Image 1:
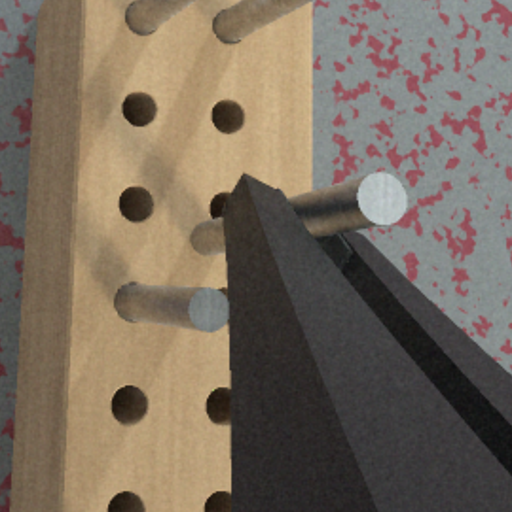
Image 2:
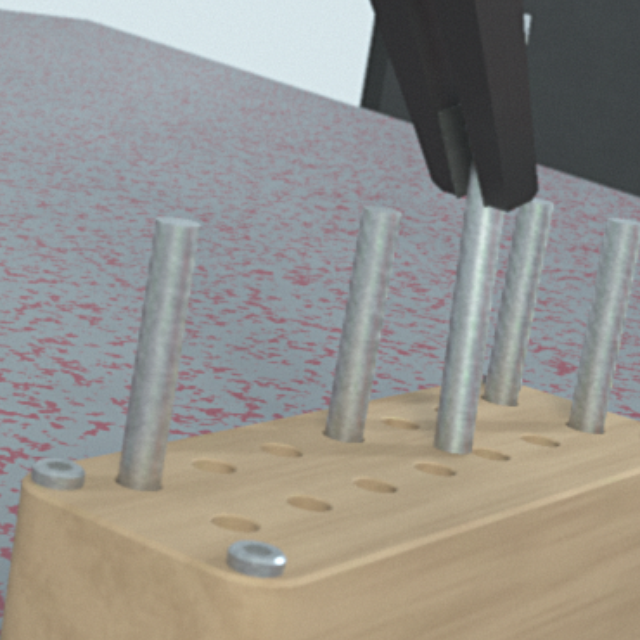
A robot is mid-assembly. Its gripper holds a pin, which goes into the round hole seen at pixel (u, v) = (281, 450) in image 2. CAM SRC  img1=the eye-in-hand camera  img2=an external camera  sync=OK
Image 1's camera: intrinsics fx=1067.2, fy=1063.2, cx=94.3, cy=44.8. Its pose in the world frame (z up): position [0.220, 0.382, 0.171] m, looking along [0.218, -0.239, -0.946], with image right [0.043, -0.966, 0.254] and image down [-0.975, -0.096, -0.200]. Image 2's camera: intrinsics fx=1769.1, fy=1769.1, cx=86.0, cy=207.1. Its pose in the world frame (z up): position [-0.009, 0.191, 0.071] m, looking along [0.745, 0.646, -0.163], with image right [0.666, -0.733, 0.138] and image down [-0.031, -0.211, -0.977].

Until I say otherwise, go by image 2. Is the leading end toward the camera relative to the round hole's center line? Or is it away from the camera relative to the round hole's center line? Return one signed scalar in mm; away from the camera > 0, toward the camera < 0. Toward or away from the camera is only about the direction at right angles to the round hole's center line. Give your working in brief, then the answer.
Image 2: leading end at (452, 448), round hole at (281, 450)
Image 1: leading end at (207, 238), round hole at (129, 405)
Let g be the gap along the axis, d the offset away from image 2's camera, and s the offset to the right in image 2
s ≈ 24.6 mm
In image 2 it looks 4.7 mm out along the axis: 0.96 g + 0.28 d - 0.01 s = 4.7
In image 1 it looks 2.5 mm out along the axis: 0.31 g - 0.74 d + 0.6 s = 2.5
Solving: g = 0.3 mm, d = 16.7 mm
Answer: 16.7

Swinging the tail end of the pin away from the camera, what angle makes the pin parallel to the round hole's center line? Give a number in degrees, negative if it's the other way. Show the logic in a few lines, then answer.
Leading end at (452, 448)
30 mm back along its center line: (478, 254)
If it were straight, that would be at (486, 257)
The difference has a component of 2.1 px away from the camera
At about 1.07 px/mm, that's 2.1 / 1.07 = 2.0 mm
Its tail end leans asin(2.0 / 30) = 4° that way, so its leading end points toward the camera
Answer: -4

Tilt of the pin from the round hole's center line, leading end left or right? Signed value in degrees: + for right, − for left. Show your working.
Leading end at (452, 448)
30 mm back along its center line: (478, 254)
If it were straight, that would be at (486, 257)
The difference has a component of 8.2 px left
At about 6.81 px/mm, that's 8.2 / 6.81 = 1.2 mm
Its tail end leans asin(1.2 / 30) = 2° that way, so its leading end points right
Answer: 2

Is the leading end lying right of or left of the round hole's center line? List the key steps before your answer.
Leading end at (452, 448), round hole at (281, 450)
Gap along the axis ≈ 0.4 mm
Pushed straight in, it lands at (451, 451)
Its miss has a component of 167.8 px right
Scale that way ≈ 6.81 px/mm
Offset = 167.8 / 6.81 = 24.6 mm
Answer: Right

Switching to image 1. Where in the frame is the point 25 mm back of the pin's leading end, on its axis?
(256, 227)

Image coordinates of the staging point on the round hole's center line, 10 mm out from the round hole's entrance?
(148, 412)

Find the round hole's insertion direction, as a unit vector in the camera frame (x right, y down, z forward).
[-0.25, 0.20, 0.95]

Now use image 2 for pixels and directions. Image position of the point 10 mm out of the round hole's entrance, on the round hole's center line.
(292, 384)

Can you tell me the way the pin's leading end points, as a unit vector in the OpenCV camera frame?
[-0.11, 0.99, 0.09]

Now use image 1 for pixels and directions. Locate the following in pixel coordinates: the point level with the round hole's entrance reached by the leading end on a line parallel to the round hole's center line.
(206, 239)
